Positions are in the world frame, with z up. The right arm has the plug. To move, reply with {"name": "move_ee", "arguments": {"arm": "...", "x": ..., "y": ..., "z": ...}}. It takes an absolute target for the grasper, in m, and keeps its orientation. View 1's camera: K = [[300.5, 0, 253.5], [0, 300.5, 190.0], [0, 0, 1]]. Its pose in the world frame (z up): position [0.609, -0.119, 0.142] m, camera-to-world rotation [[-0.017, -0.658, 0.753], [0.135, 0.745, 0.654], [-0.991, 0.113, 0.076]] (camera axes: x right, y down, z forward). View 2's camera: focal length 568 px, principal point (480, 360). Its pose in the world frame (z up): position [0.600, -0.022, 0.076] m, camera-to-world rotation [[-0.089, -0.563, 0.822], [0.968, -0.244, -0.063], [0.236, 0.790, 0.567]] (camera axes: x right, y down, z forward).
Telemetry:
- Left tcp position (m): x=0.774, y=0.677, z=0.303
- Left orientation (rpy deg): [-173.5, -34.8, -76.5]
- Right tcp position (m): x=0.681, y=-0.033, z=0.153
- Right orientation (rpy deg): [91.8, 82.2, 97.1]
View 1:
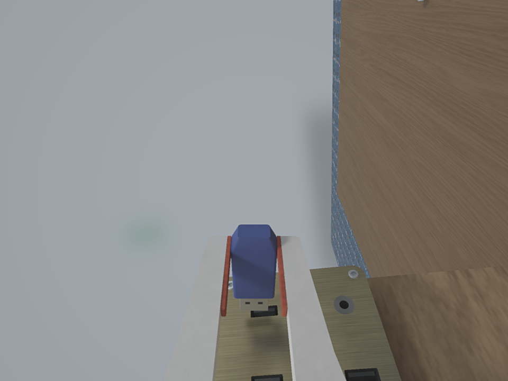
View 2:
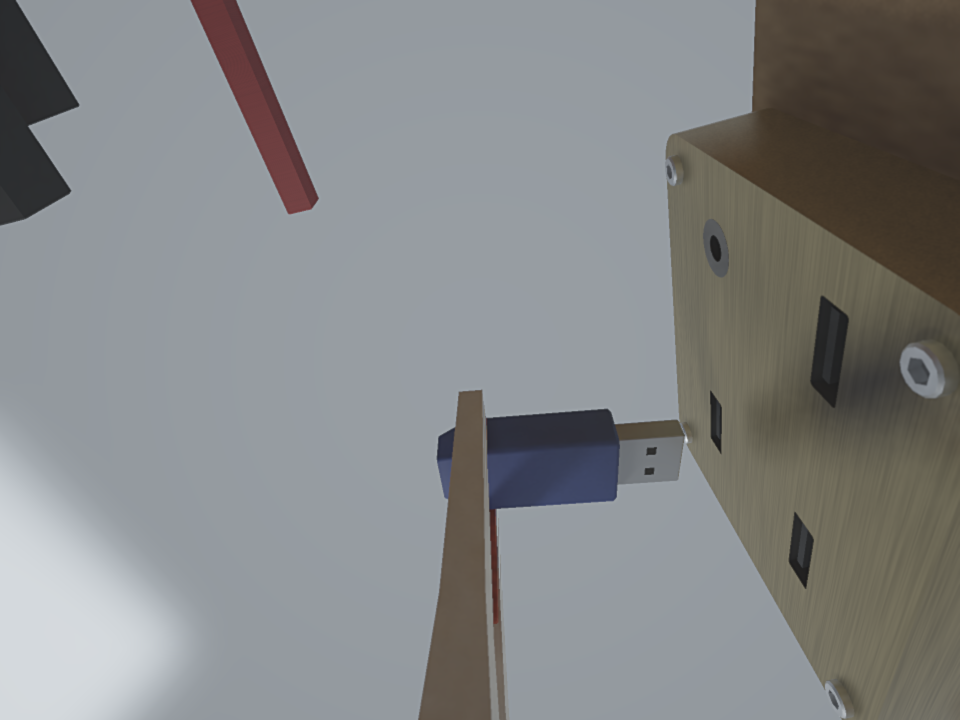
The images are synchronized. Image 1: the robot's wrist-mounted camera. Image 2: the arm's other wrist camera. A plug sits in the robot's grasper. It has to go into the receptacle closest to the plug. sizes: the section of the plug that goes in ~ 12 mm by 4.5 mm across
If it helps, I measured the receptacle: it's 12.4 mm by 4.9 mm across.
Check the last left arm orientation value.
[-173.5, -34.8, -76.5]
